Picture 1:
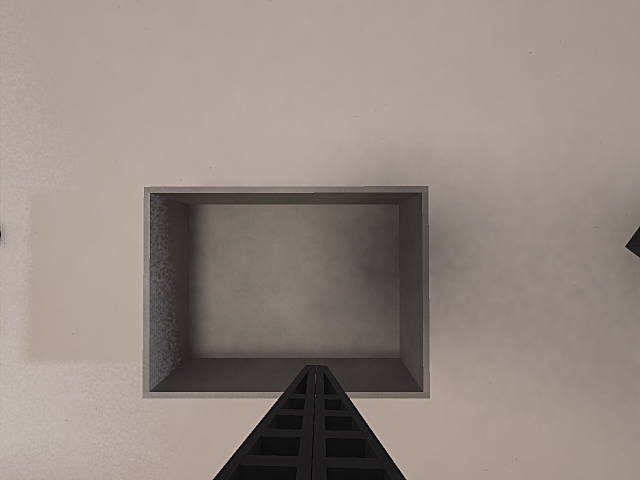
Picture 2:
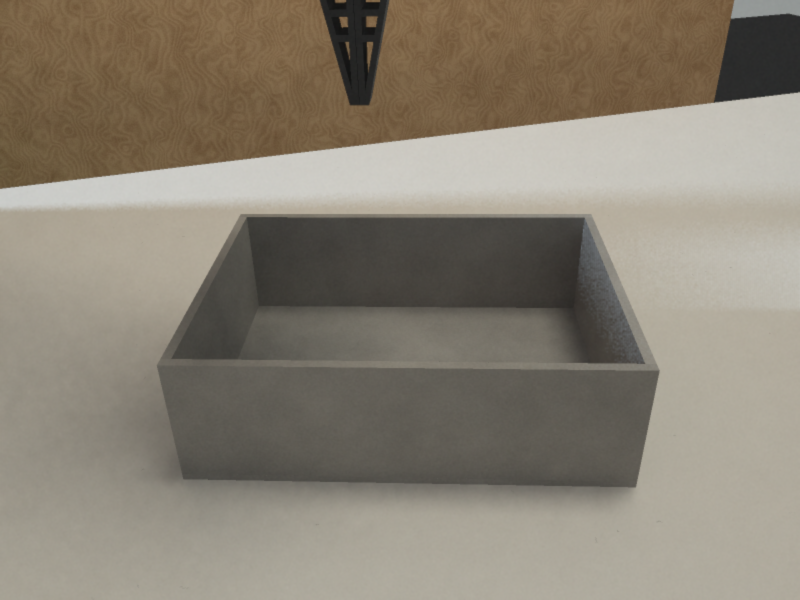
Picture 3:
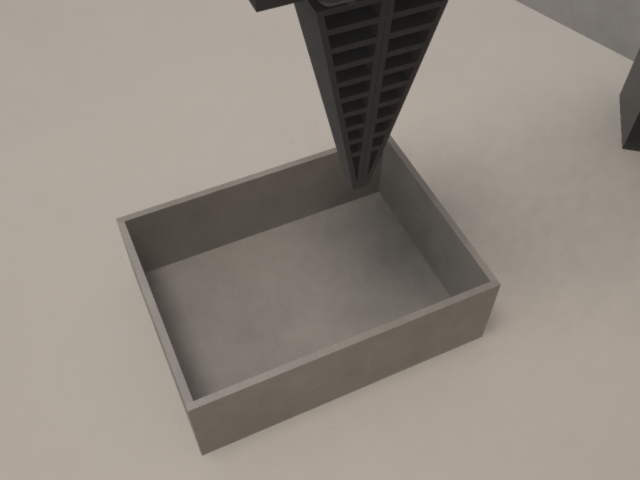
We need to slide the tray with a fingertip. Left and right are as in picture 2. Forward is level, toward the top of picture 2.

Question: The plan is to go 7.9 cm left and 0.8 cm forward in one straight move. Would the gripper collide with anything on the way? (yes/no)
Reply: no
